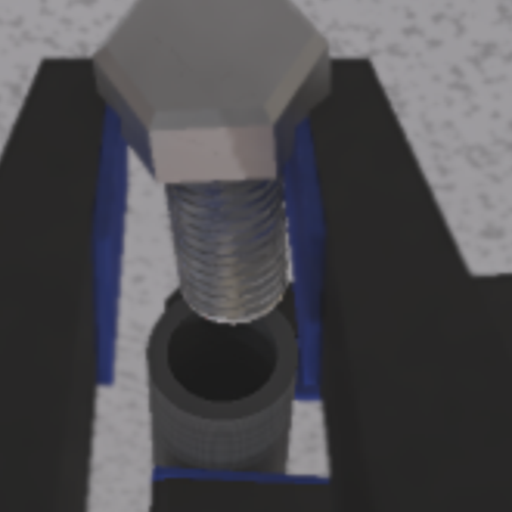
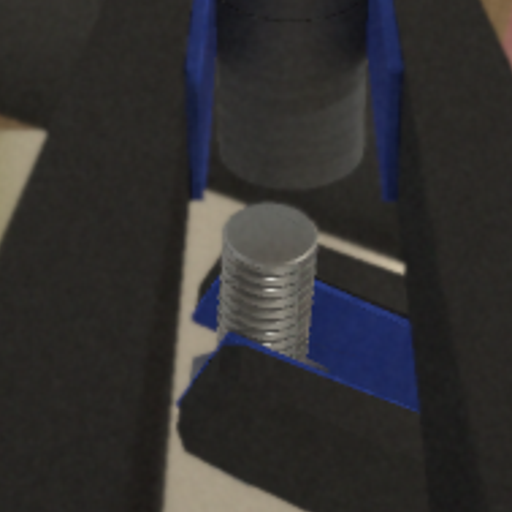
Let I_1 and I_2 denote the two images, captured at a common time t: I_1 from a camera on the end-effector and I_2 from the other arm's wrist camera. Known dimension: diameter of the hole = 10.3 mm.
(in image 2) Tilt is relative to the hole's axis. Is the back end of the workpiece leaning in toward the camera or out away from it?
away

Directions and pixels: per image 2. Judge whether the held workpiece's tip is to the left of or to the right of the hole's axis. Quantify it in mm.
Left, 2.1 mm

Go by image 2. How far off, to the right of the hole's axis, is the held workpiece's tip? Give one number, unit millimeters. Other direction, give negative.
-2.1
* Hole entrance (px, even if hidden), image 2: (291, 146)
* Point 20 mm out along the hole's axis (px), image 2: (290, 301)
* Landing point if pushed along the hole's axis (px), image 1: (232, 334)
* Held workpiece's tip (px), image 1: (234, 280)

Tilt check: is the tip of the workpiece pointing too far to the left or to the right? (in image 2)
right
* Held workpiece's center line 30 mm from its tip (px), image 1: (210, 55)
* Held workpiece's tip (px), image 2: (270, 232)
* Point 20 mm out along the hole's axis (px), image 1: (224, 239)
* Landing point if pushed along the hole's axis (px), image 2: (270, 152)

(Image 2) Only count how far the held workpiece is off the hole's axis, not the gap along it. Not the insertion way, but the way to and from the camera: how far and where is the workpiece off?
0.9 mm too close to the camera

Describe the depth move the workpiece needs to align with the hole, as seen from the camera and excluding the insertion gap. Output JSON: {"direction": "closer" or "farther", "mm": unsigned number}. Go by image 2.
{"direction": "farther", "mm": 0.9}
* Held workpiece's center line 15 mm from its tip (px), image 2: (262, 334)
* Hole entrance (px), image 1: (222, 353)
